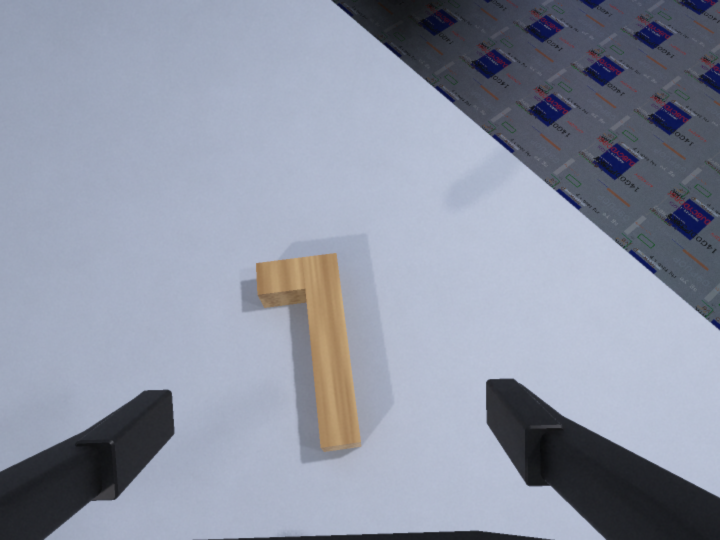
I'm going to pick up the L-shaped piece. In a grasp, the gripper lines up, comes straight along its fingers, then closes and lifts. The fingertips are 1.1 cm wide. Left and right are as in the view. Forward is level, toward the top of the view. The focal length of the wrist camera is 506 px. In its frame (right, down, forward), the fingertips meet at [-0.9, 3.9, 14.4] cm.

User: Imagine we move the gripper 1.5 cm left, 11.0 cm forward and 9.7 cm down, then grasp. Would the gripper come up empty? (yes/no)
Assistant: yes

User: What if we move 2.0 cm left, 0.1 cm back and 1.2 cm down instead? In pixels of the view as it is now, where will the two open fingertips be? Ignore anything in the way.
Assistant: [123, 420] and [413, 411]

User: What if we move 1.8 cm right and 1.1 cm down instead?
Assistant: [246, 418] and [539, 408]

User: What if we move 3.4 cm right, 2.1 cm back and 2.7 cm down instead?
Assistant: [299, 495] and [581, 486]

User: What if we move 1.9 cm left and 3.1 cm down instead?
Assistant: [150, 428] and [410, 419]

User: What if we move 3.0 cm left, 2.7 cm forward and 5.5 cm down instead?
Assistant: [159, 366] and [377, 359]

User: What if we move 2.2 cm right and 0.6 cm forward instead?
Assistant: [252, 390] and [559, 380]

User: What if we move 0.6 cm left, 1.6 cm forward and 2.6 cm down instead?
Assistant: [189, 378] and [447, 370]

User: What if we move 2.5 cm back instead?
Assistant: [158, 510] and [495, 499]
